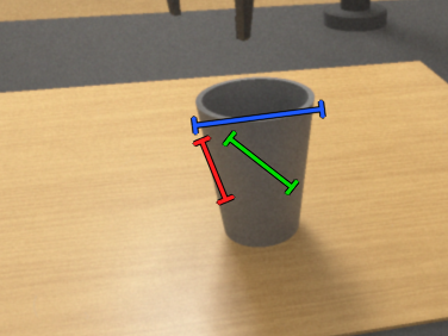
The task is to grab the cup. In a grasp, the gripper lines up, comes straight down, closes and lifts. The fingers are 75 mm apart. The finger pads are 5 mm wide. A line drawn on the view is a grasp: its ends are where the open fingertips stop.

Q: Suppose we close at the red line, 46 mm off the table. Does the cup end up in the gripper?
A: No
